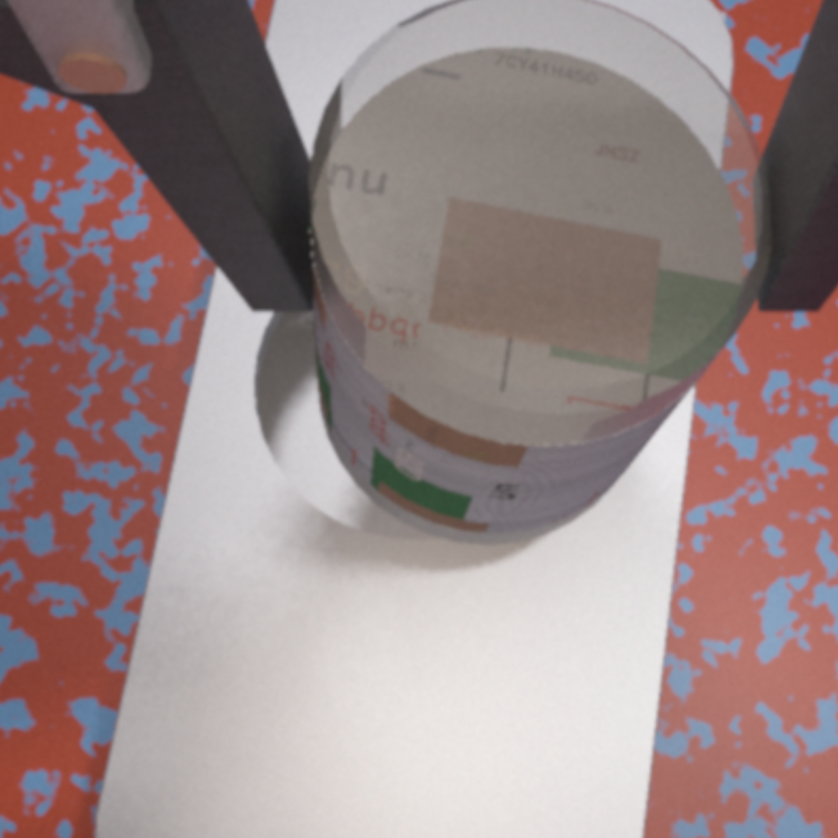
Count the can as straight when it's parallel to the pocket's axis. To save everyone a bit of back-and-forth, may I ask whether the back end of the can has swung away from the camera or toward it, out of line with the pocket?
Away
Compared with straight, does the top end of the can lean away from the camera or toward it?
away
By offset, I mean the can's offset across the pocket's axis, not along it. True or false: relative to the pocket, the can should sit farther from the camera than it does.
True
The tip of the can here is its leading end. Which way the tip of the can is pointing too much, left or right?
It points too much to the left.
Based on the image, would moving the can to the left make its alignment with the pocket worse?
No
